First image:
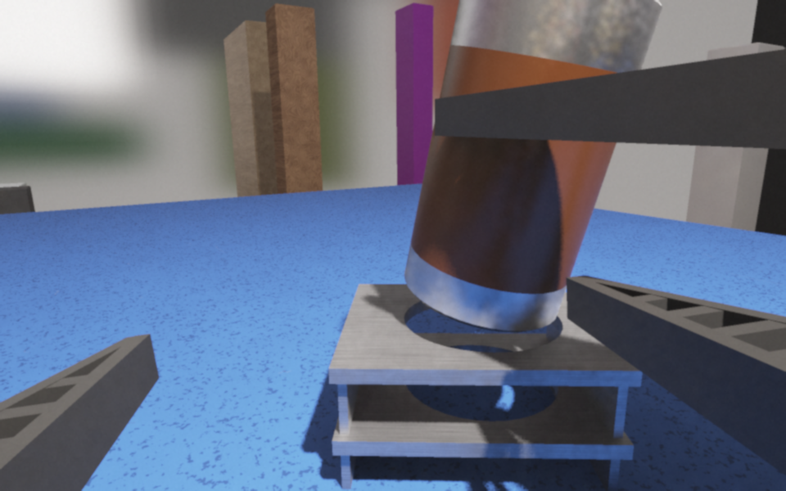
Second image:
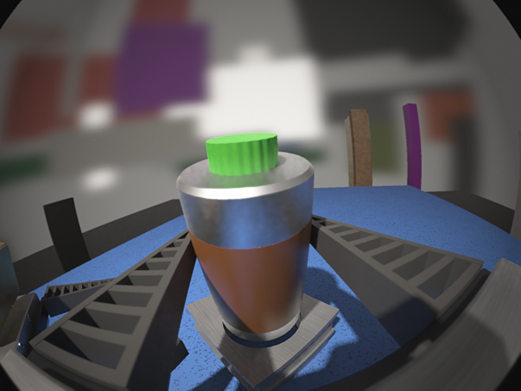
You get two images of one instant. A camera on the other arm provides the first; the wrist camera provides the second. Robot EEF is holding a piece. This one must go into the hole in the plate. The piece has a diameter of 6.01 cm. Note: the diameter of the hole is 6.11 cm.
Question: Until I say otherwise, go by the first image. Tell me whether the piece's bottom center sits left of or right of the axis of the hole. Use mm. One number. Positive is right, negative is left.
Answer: -1
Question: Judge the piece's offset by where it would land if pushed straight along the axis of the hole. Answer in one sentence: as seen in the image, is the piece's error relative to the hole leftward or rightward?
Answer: Its error is leftward.
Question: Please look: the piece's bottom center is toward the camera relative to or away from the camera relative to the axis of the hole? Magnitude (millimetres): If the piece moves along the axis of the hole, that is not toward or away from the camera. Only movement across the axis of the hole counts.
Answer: Away, 1 mm
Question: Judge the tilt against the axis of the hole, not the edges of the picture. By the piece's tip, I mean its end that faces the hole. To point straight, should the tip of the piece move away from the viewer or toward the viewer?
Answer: toward
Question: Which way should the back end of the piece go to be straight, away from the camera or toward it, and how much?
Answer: Away from the camera, 6 degrees.
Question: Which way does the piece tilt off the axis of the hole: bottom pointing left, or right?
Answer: Left
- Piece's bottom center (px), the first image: (478, 292)
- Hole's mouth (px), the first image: (481, 317)
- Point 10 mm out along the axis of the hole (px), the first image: (481, 293)
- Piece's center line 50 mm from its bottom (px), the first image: (511, 168)
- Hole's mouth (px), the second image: (261, 317)
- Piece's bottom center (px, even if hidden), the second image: (260, 307)
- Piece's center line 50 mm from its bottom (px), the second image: (254, 261)
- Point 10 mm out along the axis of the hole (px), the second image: (260, 308)
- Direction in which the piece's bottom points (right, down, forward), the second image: [0.07, 0.91, 0.42]
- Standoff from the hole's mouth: 10 mm
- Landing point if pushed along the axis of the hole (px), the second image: (261, 315)
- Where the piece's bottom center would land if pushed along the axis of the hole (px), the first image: (477, 317)
